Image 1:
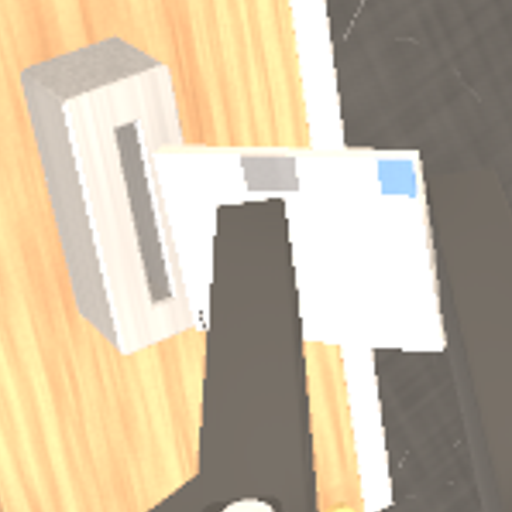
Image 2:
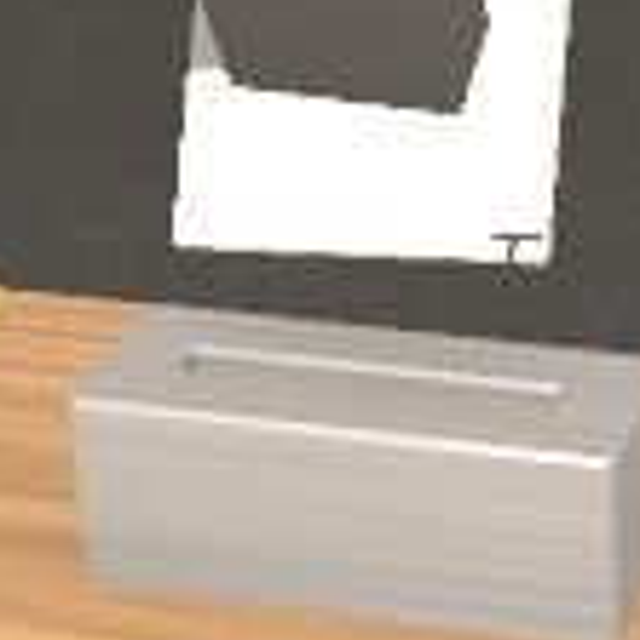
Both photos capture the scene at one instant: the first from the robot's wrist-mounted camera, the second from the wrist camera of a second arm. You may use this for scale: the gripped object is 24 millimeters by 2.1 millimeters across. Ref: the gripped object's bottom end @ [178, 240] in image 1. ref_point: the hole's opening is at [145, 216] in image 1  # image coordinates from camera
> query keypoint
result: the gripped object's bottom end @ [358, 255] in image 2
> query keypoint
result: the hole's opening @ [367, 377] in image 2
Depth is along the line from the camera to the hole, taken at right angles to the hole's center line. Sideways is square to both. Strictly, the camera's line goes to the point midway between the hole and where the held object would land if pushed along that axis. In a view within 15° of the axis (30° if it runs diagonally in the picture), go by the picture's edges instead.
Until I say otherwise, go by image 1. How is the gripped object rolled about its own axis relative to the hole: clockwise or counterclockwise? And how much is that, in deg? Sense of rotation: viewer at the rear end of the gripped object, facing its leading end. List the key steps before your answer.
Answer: Across its leading end, its midline runs from [156, 148] to [199, 326]
Matched to the hole, that would run from [156, 148] to [199, 326]
So it's rolled about 0°
Final answer: 0 degrees

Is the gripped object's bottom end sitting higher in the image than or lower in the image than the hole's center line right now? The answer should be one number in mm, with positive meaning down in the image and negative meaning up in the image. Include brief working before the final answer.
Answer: Leading end at [178, 240], hole at [145, 216]
Gap along the axis ≈ 8.7 mm
Pushed straight in, it lands at [146, 215]
Its miss has a component of 1.1 px up in the image
Scale that way ≈ 8.13 px/mm
Offset = 1.1 / 8.13 = 0.1 mm
Final answer: -0.1

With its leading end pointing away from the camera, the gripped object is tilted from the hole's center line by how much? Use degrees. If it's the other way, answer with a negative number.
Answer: -19

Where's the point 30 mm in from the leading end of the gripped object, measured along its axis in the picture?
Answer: [413, 253]

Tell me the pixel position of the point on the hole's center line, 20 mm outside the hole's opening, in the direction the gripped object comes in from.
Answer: [223, 276]

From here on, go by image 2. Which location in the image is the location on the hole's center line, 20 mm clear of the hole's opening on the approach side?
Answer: [349, 90]

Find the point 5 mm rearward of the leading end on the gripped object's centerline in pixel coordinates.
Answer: [365, 176]

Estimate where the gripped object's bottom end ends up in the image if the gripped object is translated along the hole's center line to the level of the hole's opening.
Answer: [366, 376]

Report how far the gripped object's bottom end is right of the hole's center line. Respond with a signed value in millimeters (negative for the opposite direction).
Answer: -0.1

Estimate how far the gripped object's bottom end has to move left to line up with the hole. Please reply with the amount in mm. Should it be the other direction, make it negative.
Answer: -0.1
